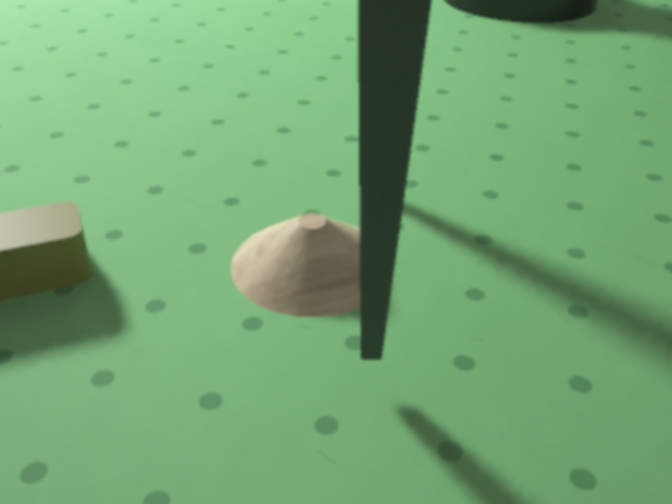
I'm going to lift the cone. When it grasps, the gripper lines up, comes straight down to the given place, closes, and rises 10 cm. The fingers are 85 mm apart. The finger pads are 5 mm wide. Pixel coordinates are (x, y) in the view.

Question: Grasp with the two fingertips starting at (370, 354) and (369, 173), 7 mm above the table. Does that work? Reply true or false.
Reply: false
